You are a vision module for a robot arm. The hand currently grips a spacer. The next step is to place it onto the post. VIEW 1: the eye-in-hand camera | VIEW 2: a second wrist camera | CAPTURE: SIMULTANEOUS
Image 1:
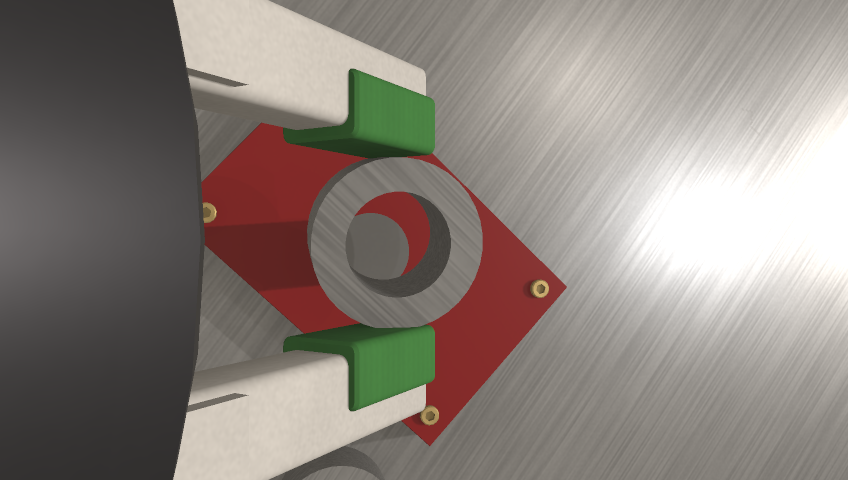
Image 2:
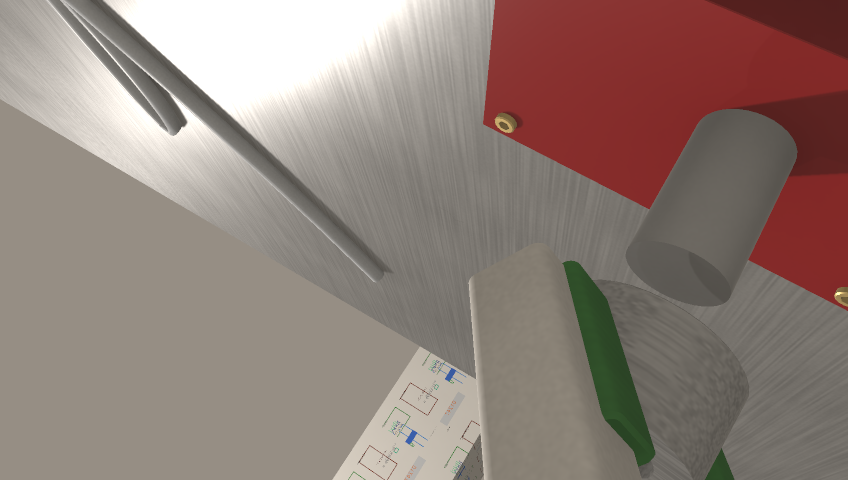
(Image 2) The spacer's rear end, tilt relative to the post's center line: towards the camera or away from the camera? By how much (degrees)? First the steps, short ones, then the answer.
If it were straight, the spacer would be seen about 68° from end-on
It's seen about 62° from end-on
Its rear end leans 68 - 62 = 6° towards the camera, so its leading end points away from the camera
=> 6° towards

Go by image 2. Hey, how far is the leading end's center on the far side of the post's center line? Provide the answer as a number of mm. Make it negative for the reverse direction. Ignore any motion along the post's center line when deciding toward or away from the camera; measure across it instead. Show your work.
Leading end at (648, 347), post at (676, 274)
Gap along the axis ≈ 10.6 mm
Pushed straight on, it lands at (679, 288)
Its miss has a component of 10.8 px away from the camera
Scale that way ≈ 3.18 px/mm
Offset = 10.8 / 3.18 = 3.4 mm
=> 3.4

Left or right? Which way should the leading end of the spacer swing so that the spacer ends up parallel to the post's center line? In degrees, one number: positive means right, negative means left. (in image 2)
-4
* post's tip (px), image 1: (371, 251)
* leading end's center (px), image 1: (384, 233)
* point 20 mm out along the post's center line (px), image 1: (387, 253)
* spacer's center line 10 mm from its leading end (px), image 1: (393, 240)
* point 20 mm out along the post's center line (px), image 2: (614, 392)
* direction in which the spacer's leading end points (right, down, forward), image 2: [0.61, -0.69, 0.40]
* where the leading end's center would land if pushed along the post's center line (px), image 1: (376, 234)
